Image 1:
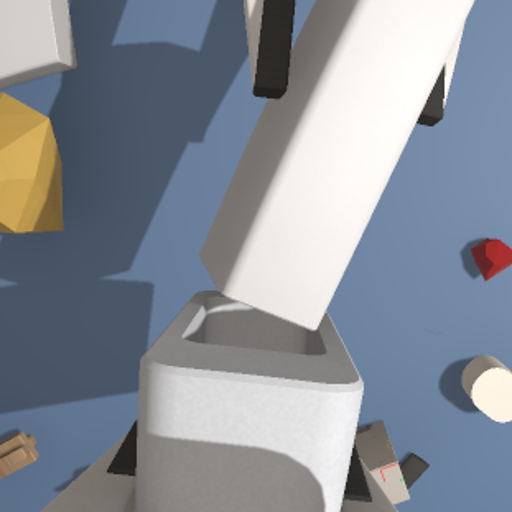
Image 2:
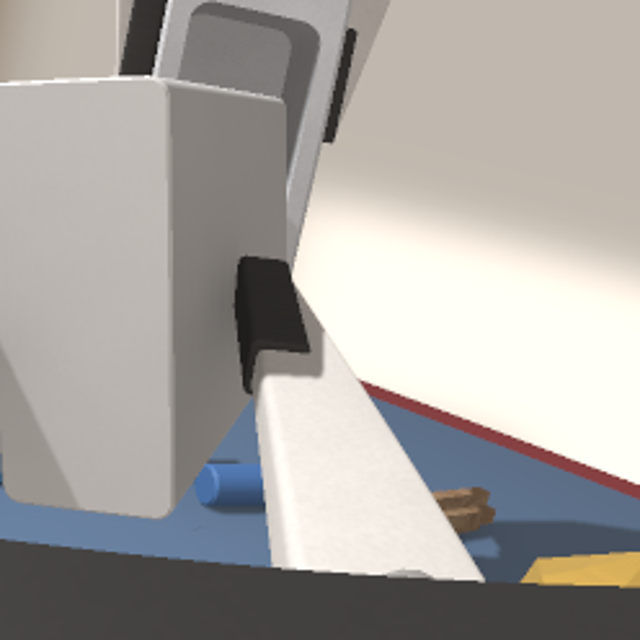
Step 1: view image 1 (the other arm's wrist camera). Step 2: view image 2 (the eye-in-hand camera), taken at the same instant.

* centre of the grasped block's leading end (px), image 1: [249, 288]
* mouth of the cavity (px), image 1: [257, 319]
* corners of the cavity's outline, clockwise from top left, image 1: [209, 295], [309, 306], [329, 357], [178, 341]
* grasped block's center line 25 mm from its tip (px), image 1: [290, 197]
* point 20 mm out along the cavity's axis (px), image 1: [267, 232]
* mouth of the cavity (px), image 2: [231, 146]
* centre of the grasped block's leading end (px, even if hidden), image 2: [231, 227]
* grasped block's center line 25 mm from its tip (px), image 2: [201, 242]
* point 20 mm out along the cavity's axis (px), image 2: [240, 155]
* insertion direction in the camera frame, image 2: [0.02, -0.29, 0.96]
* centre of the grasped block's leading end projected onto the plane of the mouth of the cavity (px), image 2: [229, 223]
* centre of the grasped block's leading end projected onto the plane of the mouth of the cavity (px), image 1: [247, 306]
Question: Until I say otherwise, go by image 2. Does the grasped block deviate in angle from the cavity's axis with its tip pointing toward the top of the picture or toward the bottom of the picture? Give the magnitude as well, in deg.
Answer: 3° down
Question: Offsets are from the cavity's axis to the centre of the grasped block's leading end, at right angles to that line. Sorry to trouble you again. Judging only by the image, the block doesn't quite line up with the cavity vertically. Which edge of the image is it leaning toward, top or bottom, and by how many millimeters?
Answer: Bottom, 16.1 mm
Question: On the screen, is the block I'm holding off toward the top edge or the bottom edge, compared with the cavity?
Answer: bottom
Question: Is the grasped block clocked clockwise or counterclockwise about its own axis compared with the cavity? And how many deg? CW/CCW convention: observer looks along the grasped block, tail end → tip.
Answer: 13° counterclockwise
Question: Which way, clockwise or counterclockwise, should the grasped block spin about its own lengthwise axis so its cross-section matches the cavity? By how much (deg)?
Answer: 13° clockwise
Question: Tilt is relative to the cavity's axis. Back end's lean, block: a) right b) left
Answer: b
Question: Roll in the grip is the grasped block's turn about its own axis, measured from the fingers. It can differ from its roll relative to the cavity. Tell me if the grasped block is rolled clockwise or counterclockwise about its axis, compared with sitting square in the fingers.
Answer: counterclockwise
